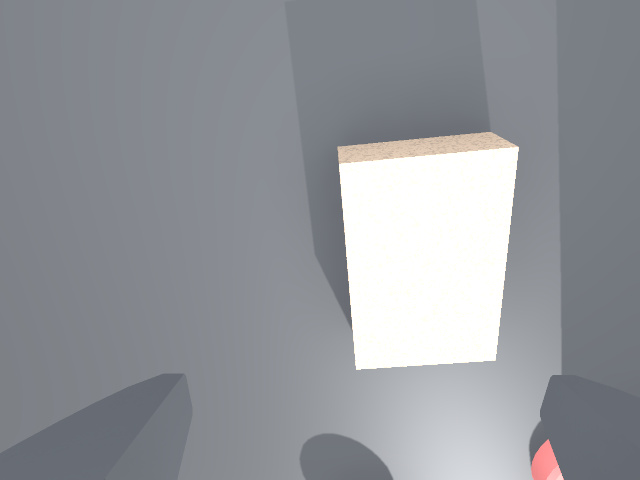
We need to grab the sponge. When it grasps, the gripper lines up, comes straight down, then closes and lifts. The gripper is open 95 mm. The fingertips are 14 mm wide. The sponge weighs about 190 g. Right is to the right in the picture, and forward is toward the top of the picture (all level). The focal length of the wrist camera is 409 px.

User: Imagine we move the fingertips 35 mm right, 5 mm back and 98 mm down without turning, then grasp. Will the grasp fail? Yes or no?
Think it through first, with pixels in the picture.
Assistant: Open fingertips: (323, 247) and (518, 247)
Their height above the table: 14 mm
Way in: clear.
The fingers overlap it by 16 mm from their tips.
Width at the pads: 73 mm
Once gripped, the pads press on it about 5° from head-on.
Weight: about 190 g
Center of mass: (419, 257), 5 mm horizontally from the middle of where it's gripped
The pads can hold that.
Answer: No
